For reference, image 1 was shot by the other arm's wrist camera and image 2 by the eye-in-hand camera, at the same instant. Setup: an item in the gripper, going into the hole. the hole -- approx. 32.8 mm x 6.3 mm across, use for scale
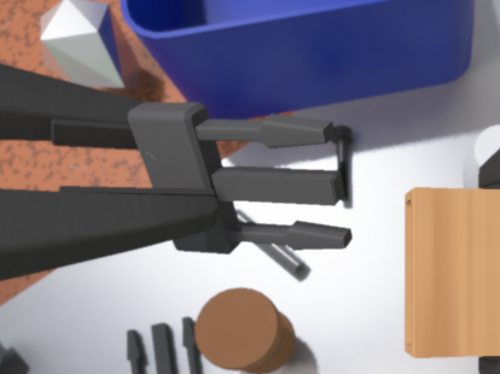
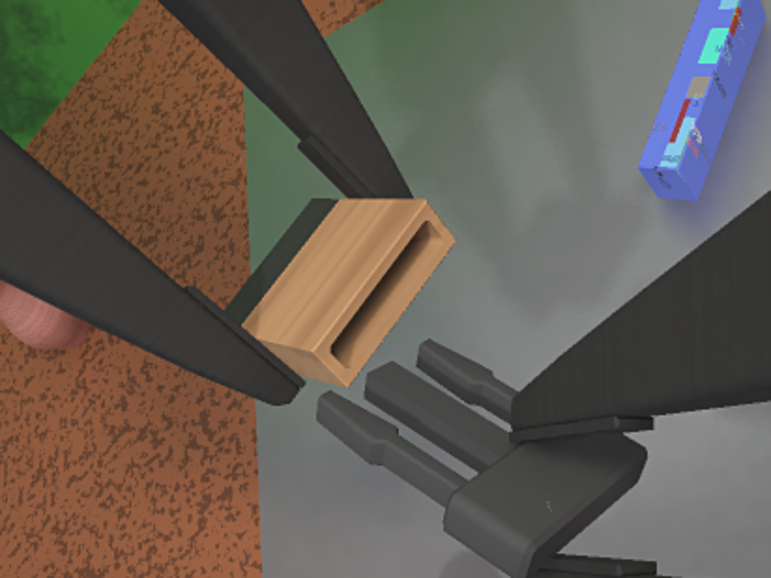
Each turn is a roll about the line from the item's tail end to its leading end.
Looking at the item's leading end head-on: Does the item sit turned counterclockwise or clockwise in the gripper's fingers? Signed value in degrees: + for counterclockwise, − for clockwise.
-30
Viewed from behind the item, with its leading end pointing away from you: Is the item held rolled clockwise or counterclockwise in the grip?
counterclockwise
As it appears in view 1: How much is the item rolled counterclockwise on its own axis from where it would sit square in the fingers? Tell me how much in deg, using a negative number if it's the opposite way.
-30
